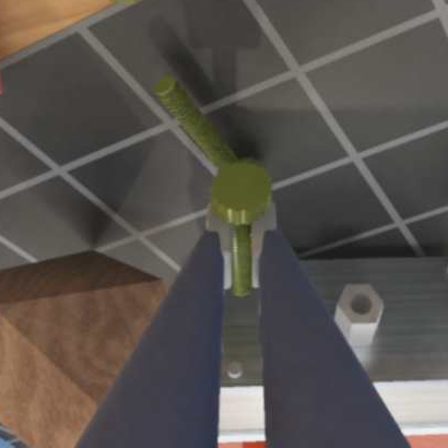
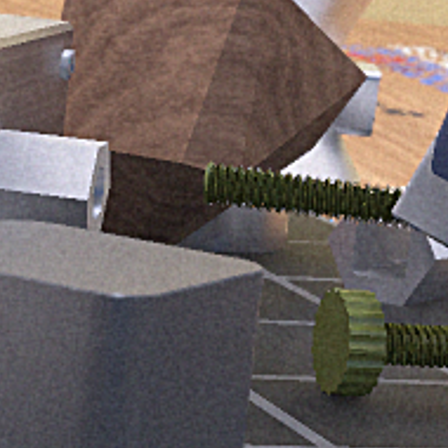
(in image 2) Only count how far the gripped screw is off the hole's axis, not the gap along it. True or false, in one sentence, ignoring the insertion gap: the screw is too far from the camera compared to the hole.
True, it is too far from the camera.
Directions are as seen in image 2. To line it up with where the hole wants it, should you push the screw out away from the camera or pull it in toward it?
Pull in
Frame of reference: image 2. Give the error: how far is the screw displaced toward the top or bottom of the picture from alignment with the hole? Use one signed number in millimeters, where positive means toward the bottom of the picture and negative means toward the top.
-3.1 mm
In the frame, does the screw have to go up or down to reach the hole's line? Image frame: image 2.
It has to go down in the frame.
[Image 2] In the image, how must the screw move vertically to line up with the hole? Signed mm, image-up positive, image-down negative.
-3.1 mm
